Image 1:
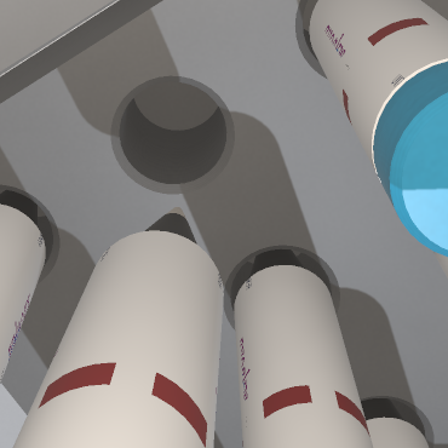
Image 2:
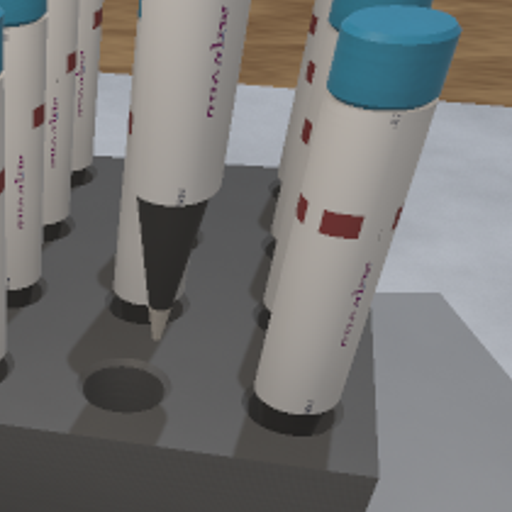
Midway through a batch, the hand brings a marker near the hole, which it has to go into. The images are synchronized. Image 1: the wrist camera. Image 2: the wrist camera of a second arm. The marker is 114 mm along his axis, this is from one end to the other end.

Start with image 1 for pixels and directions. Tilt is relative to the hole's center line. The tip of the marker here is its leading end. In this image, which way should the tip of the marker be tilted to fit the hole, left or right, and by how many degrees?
Left, 3 degrees
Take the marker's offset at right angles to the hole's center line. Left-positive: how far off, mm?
-1.9 mm
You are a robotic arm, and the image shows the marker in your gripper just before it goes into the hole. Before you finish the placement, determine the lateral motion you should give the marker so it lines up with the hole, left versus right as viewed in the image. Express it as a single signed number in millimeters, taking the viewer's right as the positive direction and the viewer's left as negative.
-1.9 mm
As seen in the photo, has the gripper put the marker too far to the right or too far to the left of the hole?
It has put it too far to the right.
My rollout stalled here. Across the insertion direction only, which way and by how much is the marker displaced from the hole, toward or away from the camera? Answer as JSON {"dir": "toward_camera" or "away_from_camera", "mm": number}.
{"dir": "away_from_camera", "mm": 11.8}
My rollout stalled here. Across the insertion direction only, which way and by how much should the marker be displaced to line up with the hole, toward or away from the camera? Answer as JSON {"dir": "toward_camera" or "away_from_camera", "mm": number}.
{"dir": "toward_camera", "mm": 11.8}
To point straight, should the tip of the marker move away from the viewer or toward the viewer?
toward
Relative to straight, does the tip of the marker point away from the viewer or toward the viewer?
away
